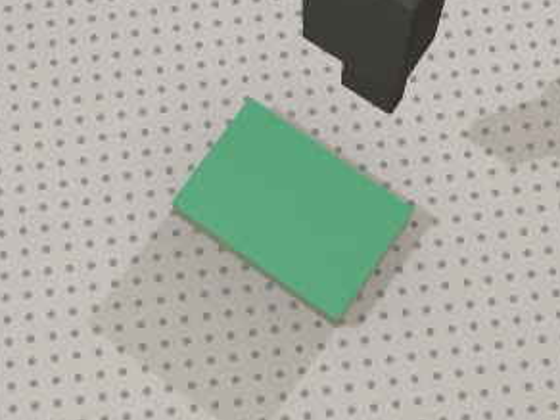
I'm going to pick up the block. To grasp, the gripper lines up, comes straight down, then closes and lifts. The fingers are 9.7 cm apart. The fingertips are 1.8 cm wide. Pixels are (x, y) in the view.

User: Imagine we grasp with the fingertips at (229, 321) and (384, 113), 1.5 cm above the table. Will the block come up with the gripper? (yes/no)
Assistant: yes
